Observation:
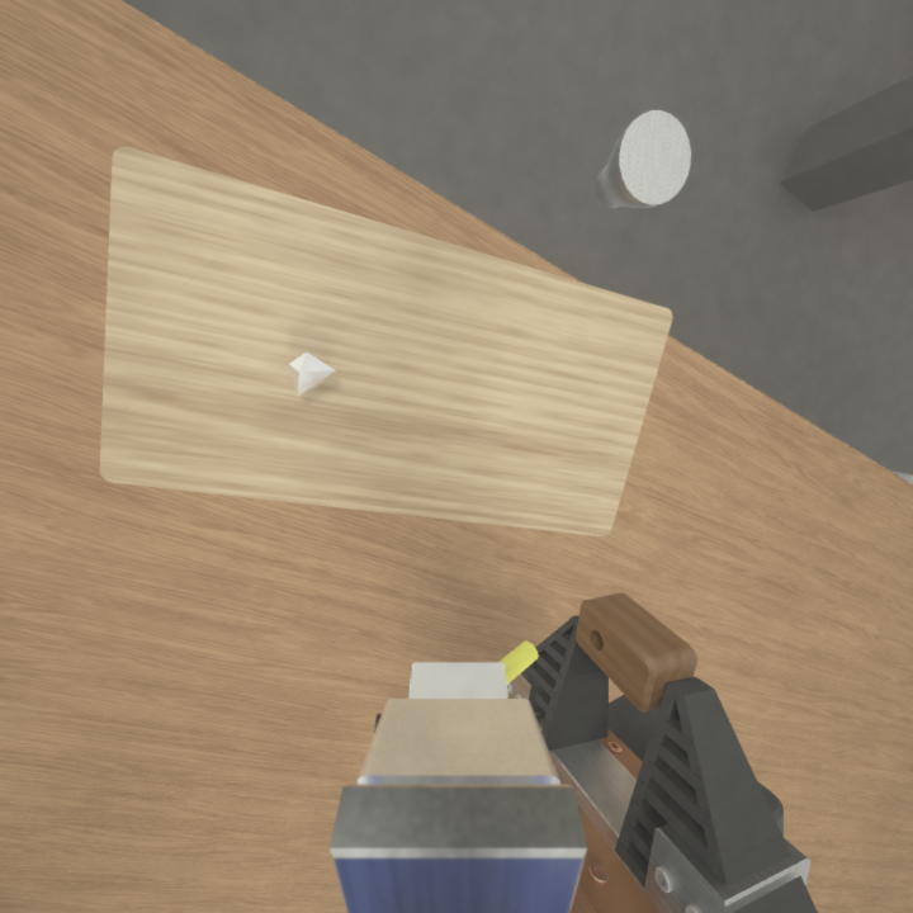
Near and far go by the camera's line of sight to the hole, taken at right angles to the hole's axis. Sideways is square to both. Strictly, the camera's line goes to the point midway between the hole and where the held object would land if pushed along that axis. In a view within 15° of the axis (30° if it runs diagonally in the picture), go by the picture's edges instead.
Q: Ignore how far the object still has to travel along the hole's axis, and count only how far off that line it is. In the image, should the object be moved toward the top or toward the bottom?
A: Bottom
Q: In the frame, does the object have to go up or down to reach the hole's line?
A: It has to go down in the frame.
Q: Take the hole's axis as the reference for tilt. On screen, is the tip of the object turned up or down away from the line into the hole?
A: up
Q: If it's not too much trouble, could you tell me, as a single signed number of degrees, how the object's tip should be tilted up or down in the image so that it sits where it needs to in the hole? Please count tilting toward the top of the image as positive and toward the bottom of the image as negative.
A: -20°
